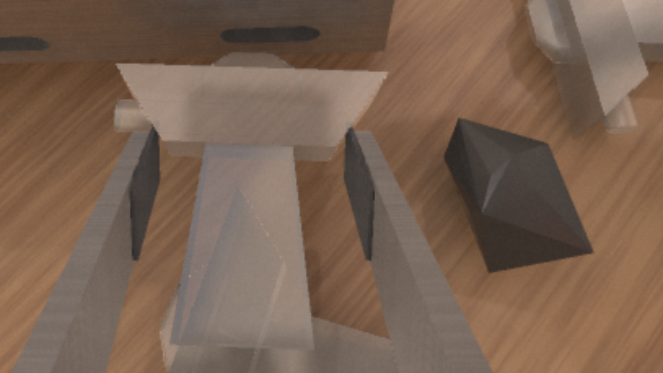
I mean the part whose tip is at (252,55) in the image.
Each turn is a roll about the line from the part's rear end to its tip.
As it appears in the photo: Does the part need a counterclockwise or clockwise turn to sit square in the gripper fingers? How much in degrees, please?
0.0°
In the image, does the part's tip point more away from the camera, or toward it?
Away
